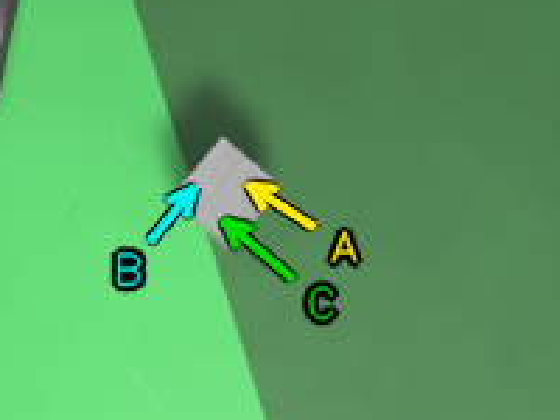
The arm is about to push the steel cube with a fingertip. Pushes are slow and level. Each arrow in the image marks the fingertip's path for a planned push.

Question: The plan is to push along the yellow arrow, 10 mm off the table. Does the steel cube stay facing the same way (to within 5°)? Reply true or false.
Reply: false

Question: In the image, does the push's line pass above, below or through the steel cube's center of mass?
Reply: Above it

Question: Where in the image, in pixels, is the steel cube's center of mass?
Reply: [225, 196]

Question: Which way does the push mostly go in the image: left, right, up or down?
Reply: left
